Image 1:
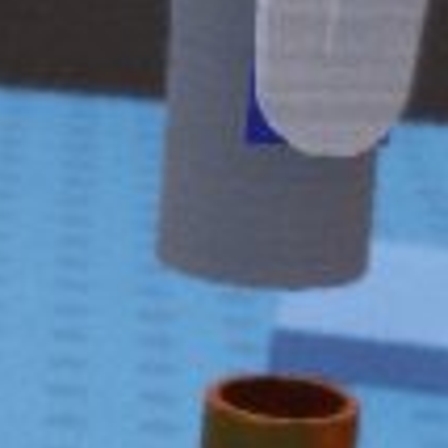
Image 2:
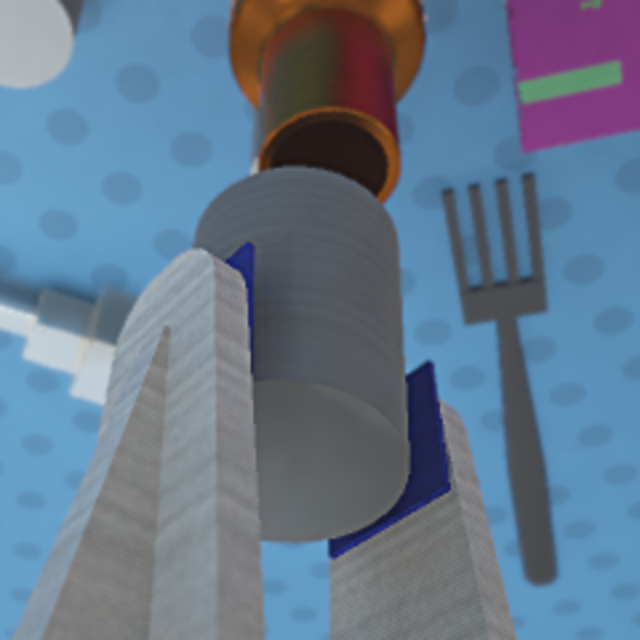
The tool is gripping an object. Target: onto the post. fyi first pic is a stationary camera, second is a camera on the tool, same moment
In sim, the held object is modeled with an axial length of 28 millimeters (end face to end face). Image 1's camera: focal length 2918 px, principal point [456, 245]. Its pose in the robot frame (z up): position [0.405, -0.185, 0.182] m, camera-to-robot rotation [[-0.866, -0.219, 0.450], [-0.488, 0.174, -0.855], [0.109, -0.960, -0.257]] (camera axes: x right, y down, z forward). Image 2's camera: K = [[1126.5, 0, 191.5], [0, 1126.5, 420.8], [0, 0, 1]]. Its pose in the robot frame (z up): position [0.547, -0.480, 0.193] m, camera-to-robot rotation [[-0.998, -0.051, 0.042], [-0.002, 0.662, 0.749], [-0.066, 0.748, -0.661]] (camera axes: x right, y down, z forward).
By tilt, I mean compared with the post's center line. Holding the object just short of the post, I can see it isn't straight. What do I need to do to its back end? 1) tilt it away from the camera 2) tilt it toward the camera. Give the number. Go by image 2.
1
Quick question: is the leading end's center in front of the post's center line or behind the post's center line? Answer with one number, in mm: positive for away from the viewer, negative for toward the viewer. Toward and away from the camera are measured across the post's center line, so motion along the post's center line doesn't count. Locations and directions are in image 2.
0
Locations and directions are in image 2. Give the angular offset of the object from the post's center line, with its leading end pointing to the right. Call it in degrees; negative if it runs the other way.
1.6
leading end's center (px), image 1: [261, 264]
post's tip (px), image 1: [283, 397]
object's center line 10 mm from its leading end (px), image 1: [270, 158]
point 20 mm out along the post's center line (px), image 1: [303, 190]
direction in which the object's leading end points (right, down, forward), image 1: [-0.10, 0.97, 0.22]
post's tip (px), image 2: [328, 171]
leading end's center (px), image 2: [295, 252]
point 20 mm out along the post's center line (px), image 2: [331, 301]
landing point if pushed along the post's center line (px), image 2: [295, 175]
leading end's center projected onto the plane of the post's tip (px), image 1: [249, 390]
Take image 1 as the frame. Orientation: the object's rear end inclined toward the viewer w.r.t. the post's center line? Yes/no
no
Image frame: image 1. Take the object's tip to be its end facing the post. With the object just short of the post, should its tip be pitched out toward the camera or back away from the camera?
Back away from the camera
